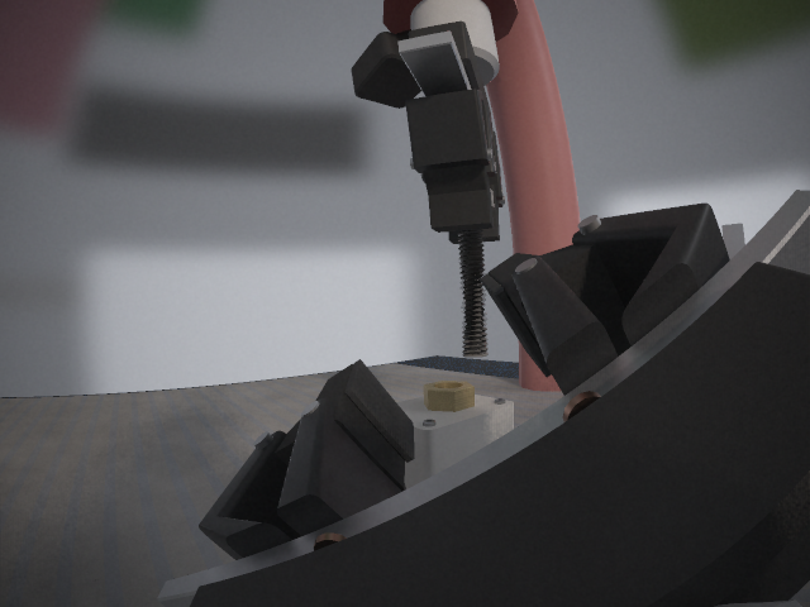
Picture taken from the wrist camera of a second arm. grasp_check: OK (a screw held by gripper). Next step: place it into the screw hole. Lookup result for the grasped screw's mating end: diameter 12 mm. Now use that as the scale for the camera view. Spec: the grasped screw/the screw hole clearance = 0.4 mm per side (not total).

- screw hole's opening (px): (448, 385)
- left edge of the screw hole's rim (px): (433, 385)
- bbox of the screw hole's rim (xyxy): [433, 382, 462, 388]
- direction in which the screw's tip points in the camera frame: [0.04, 1.00, -0.03]
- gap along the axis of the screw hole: 0.0119 m
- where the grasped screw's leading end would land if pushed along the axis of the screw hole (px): (475, 381)
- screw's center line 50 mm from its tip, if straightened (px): (471, 243)
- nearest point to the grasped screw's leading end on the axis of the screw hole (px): (447, 358)
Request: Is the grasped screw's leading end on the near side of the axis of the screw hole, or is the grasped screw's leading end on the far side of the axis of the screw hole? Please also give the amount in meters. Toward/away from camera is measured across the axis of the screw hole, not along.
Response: Unclear from this view: probably between 0.0020 m to the near side and 0.0090 m to the far side. I'd look again from closer, or from another side.
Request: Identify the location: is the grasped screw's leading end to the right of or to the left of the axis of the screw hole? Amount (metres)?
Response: right, 0.0122 m
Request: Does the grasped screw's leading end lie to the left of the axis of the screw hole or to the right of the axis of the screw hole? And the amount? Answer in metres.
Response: right, 0.0122 m
